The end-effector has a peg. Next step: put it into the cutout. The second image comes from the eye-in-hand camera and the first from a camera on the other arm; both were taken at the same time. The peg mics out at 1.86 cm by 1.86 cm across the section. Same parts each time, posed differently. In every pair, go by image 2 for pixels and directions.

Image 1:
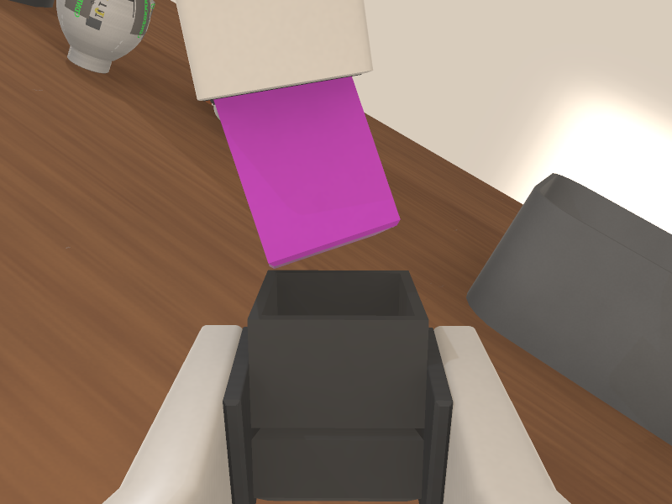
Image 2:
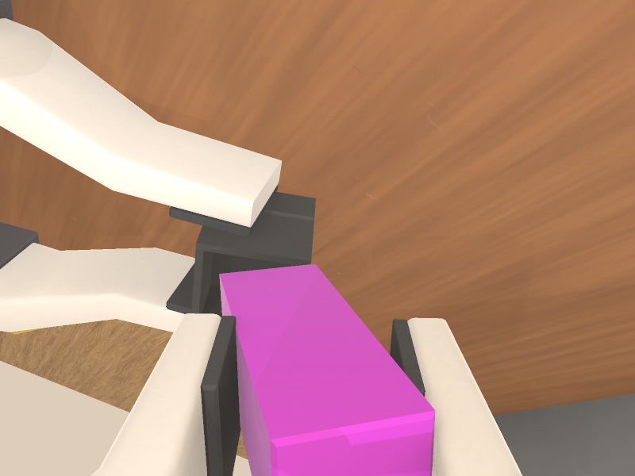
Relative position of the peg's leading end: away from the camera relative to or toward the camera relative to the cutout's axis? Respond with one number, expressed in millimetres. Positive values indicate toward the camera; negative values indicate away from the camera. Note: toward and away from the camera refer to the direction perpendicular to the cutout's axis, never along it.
1.3
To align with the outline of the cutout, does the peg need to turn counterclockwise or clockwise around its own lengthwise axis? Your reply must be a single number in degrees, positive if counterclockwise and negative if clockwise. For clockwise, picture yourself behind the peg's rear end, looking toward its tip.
-8.8
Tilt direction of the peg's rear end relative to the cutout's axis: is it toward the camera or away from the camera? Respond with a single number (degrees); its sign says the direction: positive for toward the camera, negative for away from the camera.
19.8
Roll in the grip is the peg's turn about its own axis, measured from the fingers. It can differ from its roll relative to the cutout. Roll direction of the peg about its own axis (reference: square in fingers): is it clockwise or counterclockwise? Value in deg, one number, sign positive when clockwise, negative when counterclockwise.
-2.2
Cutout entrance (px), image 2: x=248, y=296
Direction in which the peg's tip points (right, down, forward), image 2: [-0.26, -0.27, 0.93]
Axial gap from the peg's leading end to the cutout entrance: 5.1 mm

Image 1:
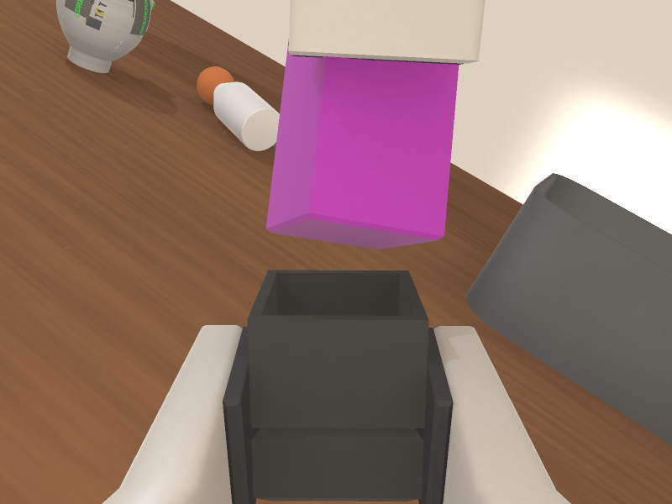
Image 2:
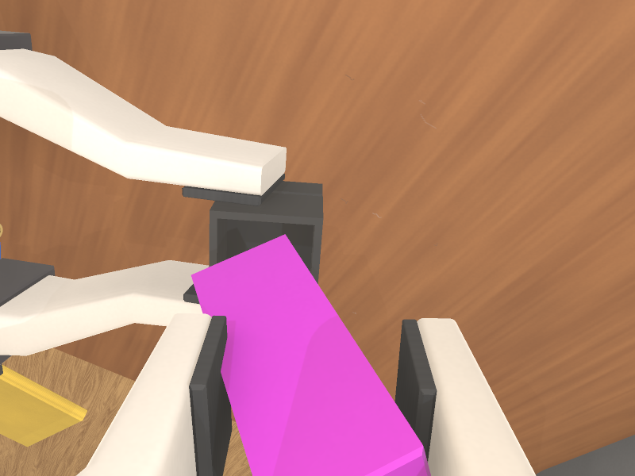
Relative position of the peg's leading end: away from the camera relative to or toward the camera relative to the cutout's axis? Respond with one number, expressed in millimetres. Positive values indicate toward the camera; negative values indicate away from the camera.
-1.6
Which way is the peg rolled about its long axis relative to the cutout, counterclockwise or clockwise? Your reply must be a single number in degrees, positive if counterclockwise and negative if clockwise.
21.4
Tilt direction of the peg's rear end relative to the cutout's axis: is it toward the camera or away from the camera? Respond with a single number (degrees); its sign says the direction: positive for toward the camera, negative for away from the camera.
-2.5
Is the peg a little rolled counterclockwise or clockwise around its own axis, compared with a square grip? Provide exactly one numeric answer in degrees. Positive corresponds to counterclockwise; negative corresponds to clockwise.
17.1
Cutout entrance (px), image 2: x=264, y=266
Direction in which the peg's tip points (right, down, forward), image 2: [-0.34, -0.45, 0.83]
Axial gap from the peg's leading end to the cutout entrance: 8.3 mm

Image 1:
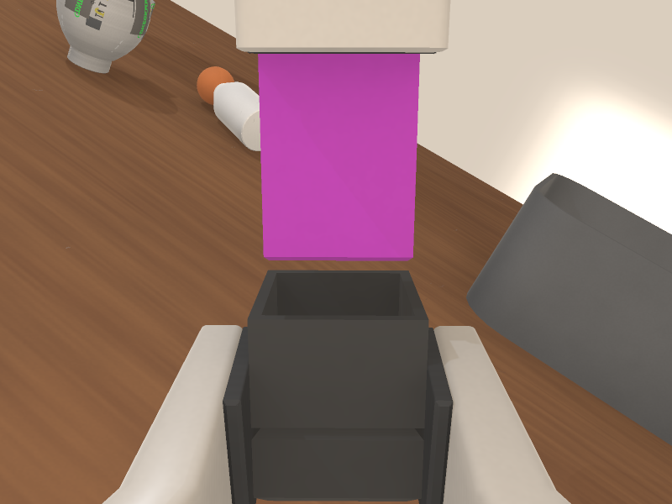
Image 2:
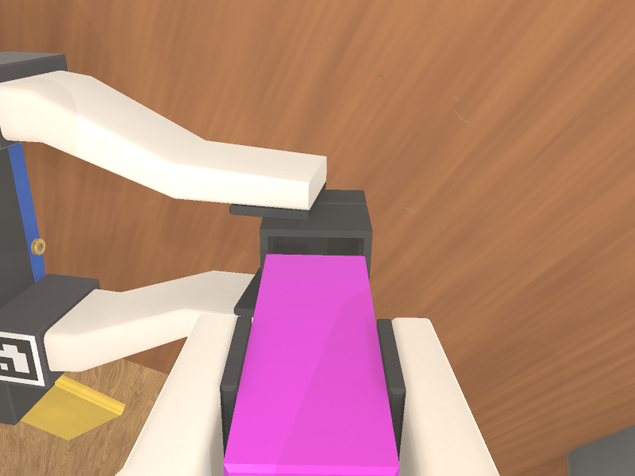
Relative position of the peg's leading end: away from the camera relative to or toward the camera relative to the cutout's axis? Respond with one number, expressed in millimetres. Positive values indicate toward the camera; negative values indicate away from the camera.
0.0
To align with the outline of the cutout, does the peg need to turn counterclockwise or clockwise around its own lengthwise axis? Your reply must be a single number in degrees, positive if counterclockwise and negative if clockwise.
0.0
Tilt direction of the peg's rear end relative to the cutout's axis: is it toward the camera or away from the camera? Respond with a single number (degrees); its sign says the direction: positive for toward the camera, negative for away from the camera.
0.0
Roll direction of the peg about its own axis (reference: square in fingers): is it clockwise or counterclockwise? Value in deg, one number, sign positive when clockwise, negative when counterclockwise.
0.0
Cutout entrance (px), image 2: x=315, y=280
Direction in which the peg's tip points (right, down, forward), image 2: [0.01, -0.40, 0.92]
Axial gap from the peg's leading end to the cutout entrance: 6.9 mm
